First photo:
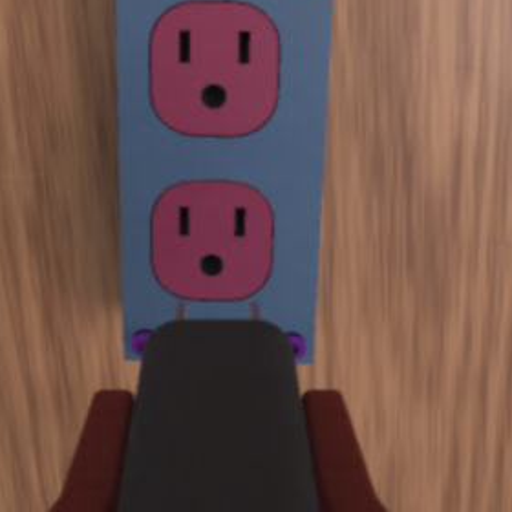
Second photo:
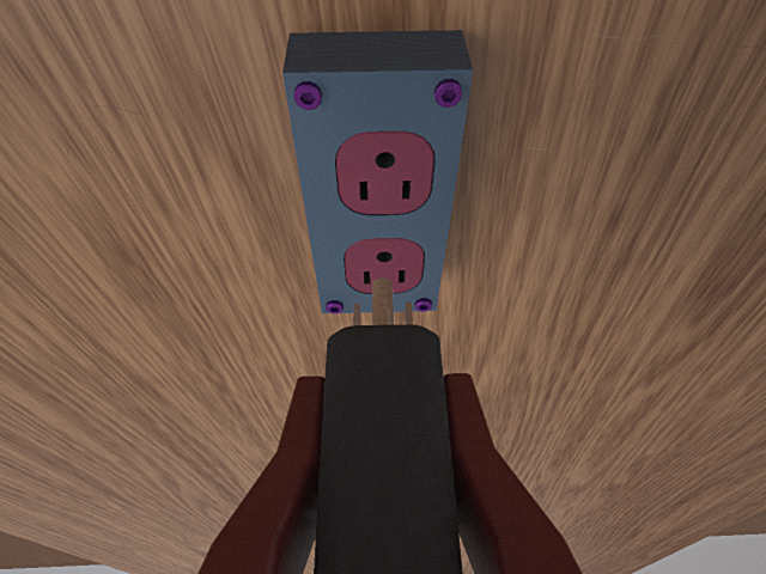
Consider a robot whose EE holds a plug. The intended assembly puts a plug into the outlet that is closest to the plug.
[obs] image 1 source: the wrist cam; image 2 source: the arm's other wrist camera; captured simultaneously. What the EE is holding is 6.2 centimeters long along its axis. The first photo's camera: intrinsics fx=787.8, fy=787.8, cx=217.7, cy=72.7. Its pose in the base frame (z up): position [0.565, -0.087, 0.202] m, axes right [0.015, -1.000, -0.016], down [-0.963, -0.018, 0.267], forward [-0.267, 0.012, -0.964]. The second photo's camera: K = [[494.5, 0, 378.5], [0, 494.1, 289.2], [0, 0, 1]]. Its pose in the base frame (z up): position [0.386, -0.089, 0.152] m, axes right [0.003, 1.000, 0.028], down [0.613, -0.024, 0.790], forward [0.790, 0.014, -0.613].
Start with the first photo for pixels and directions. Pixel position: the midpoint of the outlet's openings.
(211, 242)
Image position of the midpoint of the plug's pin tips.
(218, 342)
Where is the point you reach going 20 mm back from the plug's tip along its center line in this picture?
(218, 417)
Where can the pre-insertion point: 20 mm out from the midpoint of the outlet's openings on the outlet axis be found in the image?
(209, 288)
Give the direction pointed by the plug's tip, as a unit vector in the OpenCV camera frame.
[0.00, -0.24, 0.97]
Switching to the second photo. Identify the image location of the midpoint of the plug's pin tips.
(382, 296)
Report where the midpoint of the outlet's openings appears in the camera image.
(385, 176)
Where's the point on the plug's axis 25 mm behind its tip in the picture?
(384, 392)
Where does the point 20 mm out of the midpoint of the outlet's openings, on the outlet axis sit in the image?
(387, 225)
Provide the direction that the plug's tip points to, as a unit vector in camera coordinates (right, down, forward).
[-0.01, -0.81, 0.59]
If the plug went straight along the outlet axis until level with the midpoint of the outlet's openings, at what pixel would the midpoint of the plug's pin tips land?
(377, 183)
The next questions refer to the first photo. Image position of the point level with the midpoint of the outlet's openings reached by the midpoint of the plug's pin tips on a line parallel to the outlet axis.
(221, 233)
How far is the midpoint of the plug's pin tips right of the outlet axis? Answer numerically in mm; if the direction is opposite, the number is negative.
2
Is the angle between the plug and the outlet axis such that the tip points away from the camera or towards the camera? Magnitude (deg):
1.5° away
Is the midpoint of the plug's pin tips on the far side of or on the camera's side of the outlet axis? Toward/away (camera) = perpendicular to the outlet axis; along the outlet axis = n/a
Camera's side
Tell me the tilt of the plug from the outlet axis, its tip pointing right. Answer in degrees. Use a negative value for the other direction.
-0.9
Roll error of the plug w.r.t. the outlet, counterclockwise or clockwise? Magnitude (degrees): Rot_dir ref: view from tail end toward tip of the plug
0.8° counterclockwise
